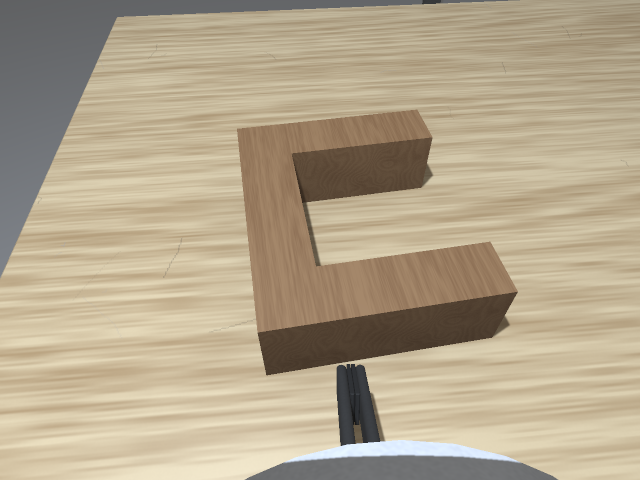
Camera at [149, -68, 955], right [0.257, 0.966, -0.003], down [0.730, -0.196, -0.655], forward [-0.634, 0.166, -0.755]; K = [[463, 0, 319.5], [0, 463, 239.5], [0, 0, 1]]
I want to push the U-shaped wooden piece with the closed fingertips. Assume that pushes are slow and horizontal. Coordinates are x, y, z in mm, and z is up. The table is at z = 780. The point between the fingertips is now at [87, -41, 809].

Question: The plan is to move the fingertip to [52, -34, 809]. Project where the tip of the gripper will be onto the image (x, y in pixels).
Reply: [340, 287]

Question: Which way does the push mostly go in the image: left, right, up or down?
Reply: up

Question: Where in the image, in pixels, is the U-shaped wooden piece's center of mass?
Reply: [332, 226]

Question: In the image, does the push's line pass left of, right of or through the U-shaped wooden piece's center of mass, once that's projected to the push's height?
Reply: Through it

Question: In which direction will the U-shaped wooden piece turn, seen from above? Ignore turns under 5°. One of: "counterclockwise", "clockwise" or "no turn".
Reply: no turn

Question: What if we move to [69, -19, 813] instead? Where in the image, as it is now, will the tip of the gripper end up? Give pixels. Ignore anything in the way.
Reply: [395, 309]
